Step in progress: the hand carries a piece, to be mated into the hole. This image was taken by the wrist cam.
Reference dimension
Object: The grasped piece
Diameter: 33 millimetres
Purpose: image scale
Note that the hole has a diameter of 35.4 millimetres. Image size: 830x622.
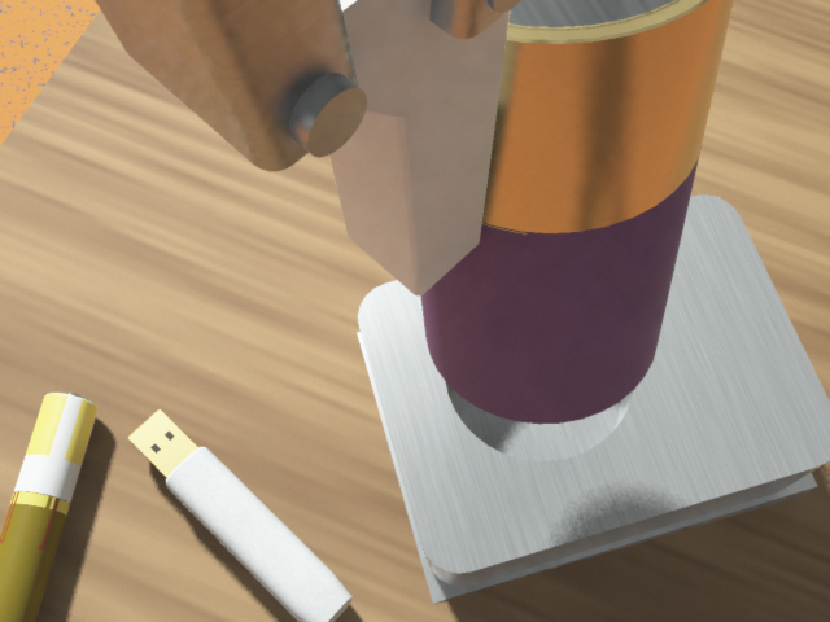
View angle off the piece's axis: 36 deg

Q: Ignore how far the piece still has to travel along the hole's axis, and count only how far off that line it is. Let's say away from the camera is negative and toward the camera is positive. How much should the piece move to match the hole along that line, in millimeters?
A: -7.4 mm

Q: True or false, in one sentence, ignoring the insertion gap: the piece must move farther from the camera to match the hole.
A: True, it must move farther from the camera.
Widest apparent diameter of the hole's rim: 191 px
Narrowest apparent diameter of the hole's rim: 178 px

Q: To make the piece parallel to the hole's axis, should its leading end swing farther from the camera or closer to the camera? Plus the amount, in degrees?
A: 15 deg farther

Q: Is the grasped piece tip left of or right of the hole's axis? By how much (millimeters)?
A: 1.1 mm left
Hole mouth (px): (539, 367)
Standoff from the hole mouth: 39.8 mm
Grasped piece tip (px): (540, 325)

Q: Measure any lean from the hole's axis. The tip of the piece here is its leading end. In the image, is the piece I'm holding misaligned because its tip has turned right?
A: Yes

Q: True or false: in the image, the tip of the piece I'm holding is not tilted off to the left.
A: True
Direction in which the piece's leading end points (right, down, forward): [0.08, 0.61, 0.79]
